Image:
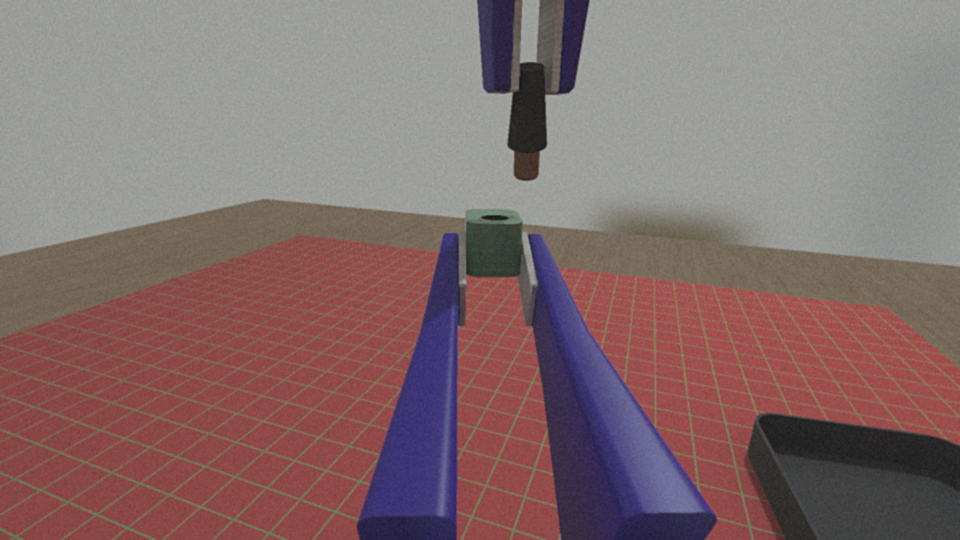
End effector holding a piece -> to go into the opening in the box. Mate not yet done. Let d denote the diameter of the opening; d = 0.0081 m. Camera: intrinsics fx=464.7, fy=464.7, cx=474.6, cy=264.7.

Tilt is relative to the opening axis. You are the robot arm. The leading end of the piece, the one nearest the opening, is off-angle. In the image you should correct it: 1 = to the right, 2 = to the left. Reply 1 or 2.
2

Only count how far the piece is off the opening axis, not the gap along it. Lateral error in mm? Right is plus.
9 mm

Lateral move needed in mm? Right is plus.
-9 mm

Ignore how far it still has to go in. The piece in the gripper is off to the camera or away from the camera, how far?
Away from the camera, 9 mm.

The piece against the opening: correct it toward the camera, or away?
toward the camera

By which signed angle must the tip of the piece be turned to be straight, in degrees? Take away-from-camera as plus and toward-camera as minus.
-23°
